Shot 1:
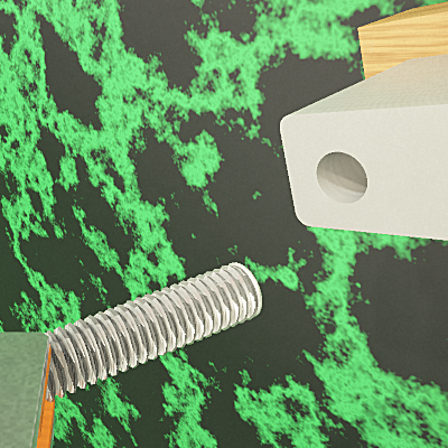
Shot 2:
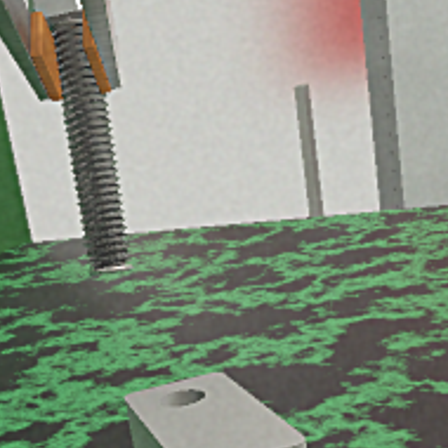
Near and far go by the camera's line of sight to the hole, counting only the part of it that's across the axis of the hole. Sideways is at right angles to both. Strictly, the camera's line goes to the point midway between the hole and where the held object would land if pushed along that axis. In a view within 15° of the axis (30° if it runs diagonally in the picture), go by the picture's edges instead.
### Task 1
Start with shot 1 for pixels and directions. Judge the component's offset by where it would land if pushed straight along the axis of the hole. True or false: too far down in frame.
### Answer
True

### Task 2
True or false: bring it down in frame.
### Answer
False

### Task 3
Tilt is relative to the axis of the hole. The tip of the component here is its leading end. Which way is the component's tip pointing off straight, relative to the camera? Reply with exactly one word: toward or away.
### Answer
toward

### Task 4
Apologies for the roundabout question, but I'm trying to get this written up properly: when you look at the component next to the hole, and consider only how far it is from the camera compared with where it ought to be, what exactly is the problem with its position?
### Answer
It's too far from the camera

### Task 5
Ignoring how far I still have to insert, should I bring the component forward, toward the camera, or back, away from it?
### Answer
I should bring it forward.

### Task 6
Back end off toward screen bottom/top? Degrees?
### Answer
Toward screen top, 11°

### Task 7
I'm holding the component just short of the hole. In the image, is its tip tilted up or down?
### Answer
Down

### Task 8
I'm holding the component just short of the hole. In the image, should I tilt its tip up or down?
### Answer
Up
